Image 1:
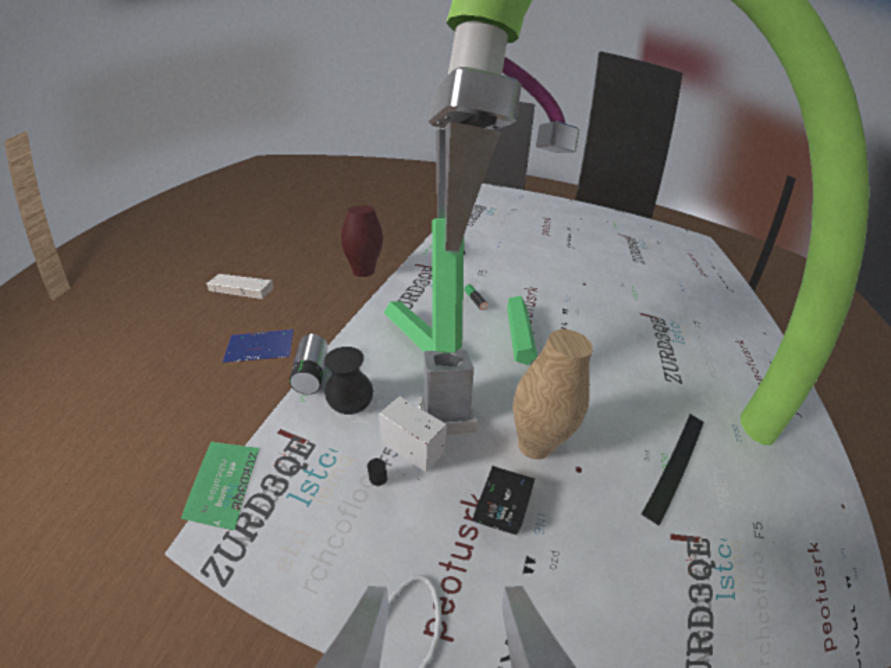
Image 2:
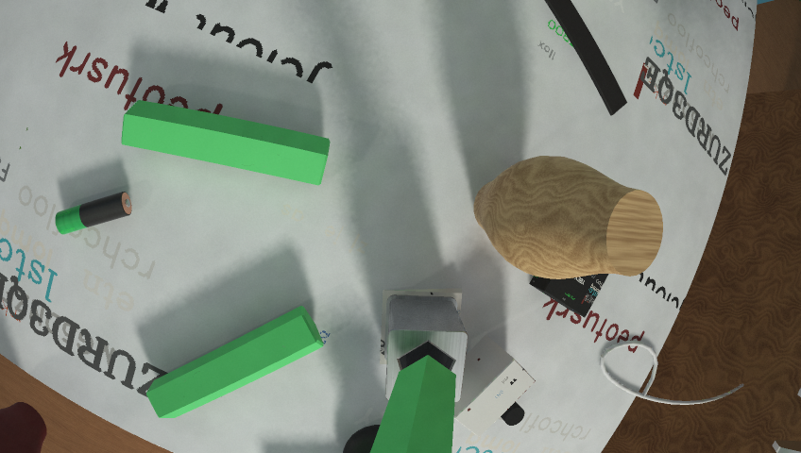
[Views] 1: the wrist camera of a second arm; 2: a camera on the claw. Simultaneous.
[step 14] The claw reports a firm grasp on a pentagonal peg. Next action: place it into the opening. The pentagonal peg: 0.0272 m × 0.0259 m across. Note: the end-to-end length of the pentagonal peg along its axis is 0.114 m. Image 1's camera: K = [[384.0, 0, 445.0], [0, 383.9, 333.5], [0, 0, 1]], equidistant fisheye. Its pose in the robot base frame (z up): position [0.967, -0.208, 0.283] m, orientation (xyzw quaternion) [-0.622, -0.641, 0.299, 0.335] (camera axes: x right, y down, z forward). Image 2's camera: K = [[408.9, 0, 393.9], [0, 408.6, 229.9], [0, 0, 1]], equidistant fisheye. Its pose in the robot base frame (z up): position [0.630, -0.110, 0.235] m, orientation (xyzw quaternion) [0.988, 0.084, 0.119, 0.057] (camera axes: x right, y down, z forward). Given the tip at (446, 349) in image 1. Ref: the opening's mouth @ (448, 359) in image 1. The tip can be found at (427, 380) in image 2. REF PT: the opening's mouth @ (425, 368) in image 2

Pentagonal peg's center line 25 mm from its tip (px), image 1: (446, 321)
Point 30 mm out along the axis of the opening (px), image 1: (449, 328)
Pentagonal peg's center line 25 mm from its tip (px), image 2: (422, 406)
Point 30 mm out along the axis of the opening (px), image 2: (430, 398)
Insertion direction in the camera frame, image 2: [0.01, -0.13, 0.99]
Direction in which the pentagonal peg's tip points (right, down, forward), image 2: [0.16, -0.11, 0.98]
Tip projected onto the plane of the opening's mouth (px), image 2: (425, 370)
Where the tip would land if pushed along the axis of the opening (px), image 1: (446, 359)
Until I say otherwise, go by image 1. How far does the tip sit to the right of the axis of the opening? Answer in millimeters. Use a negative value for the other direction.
-1
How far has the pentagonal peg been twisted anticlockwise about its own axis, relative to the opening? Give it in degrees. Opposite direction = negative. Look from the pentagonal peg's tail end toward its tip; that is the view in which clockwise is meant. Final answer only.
3
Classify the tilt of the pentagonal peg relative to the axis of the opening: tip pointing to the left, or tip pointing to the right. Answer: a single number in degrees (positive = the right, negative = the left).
1
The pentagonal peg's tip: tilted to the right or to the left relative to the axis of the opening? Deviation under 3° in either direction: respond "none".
none
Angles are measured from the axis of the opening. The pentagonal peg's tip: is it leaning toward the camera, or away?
toward
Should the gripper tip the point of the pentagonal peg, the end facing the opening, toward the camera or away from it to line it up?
Away from it
